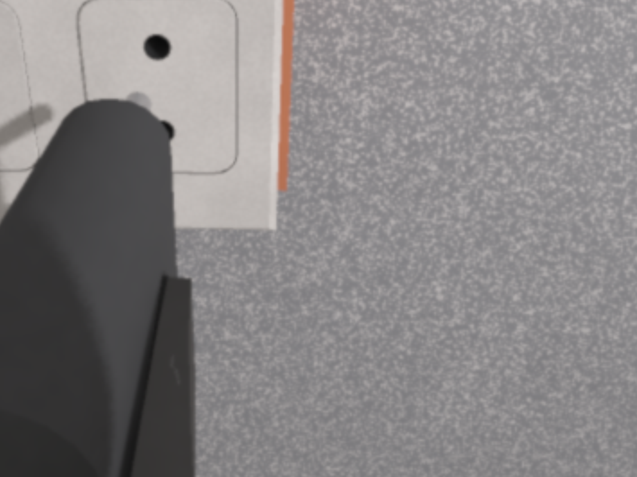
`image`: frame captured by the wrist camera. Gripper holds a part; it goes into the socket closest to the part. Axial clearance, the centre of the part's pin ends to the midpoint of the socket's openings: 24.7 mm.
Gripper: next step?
It's lined up and straight, so slide it straight in.

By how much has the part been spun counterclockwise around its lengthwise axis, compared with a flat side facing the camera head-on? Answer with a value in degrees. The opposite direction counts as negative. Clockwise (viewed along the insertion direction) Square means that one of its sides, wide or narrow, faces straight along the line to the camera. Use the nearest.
+17

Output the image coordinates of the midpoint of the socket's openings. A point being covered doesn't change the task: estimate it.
[159, 90]

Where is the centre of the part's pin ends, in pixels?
[142, 155]

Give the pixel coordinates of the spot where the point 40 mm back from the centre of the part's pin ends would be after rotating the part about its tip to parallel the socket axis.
[81, 368]

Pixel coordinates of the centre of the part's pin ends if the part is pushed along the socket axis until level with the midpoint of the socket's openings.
[159, 93]
